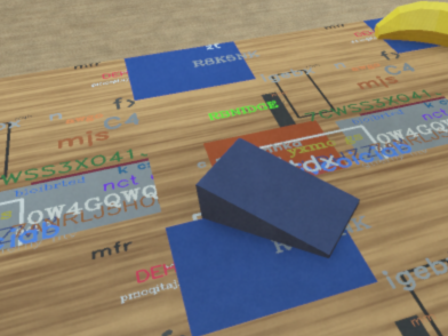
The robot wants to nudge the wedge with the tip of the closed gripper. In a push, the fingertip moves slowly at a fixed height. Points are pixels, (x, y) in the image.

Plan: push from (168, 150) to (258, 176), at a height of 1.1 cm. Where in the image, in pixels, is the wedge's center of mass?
(265, 194)

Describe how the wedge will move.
It slides, and turns clockwise by about 20° (seen from above).
